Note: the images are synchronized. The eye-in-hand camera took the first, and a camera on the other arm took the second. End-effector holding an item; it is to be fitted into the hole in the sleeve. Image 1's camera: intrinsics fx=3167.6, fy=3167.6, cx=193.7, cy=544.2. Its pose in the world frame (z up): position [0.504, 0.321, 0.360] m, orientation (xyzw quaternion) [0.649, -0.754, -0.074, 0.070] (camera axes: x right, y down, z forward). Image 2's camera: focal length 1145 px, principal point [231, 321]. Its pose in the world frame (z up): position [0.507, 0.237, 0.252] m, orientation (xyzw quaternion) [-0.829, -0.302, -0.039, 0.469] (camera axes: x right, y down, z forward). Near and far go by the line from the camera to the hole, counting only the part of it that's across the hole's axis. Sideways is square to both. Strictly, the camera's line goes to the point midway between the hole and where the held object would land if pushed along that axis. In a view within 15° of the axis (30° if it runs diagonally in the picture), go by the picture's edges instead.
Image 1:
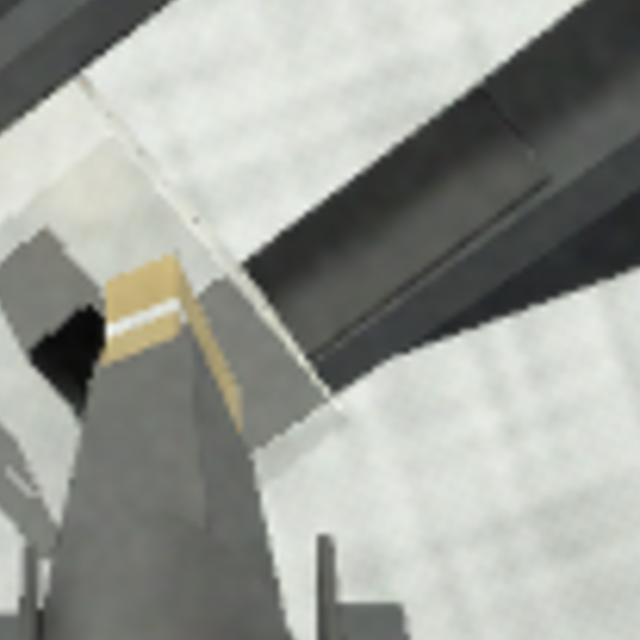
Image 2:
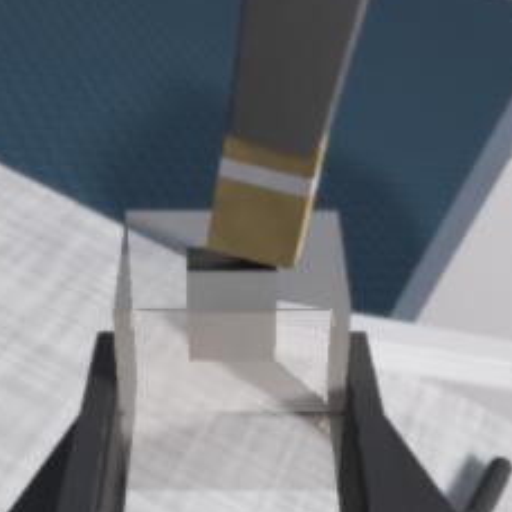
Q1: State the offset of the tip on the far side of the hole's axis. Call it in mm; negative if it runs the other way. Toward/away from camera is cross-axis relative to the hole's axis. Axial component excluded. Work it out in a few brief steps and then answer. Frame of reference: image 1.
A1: Image 1: tip at [172, 333], hole at [105, 385]
Image 2: tip at [253, 251], hole at [231, 259]
Let g be the gap along the axis, d the offset away from image 1's camera, and s the offset to the right in image 1
s ≈ 4.4 mm
In image 1 it looks -0.7 mm out along the axis: 0.45 g + 0.89 d - 0.03 s = -0.7
In image 2 it looks 0.7 mm out along the axis: 0.82 g + 0.1 d - 0.56 s = 0.7
Solving: g = 4.2 mm, d = -2.8 mm
So: -2.8

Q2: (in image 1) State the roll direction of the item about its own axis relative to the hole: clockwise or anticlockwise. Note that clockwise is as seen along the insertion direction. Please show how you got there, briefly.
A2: Across its tip, its midline runs from [140, 346] to [205, 320]
Matched to the hole, that would run from [144, 353] to [201, 313]
So it's rolled about 14° clockwise
So: clockwise

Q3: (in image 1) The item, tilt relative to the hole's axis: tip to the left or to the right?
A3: right

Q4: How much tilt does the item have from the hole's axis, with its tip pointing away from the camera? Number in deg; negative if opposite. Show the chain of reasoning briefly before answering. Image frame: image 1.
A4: Tip at [172, 333]
30 mm back along its center line: [178, 579]
If it were straight, that would be at [336, 603]
The difference has a component of 88.7 px nearer to the camera
At about 19.93 px/mm, that's 88.7 / 19.93 = 4.5 mm
Its back end leans asin(4.5 / 30) = 9° that way, so its tip points further from the camera
So: 9

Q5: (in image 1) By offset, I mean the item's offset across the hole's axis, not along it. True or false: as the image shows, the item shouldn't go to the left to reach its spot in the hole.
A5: False

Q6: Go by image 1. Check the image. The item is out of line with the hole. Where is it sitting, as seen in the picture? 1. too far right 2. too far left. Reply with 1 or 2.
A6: 1
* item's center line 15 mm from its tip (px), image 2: [285, 95]
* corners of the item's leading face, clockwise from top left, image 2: [216, 233], [297, 254], [290, 270], [207, 248]
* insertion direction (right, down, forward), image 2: [0.00, 0.79, 0.61]
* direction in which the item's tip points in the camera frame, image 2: [-0.18, 0.86, 0.48]
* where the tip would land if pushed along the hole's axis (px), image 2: [252, 287]
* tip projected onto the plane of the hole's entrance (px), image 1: [154, 303]

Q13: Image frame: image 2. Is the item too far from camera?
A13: No

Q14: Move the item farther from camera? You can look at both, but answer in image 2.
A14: Yes
